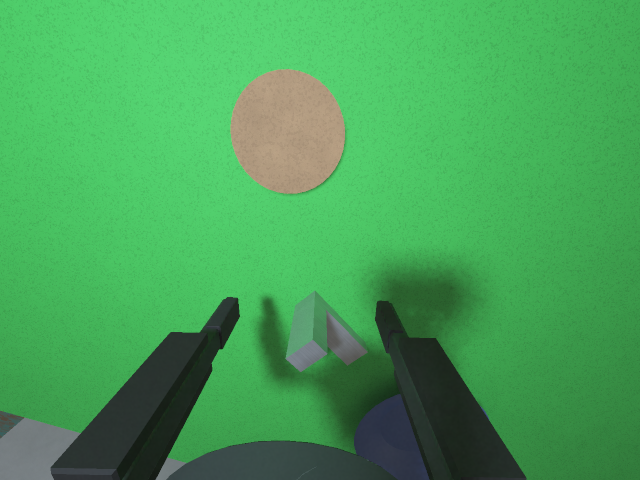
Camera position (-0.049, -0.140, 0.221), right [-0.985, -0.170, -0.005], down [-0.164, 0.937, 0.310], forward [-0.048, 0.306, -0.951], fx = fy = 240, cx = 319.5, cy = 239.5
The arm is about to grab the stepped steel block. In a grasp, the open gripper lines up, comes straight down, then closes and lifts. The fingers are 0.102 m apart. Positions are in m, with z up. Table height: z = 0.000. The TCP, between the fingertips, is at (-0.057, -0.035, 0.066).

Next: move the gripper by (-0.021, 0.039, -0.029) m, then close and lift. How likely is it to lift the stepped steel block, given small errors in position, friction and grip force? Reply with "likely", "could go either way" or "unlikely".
likely
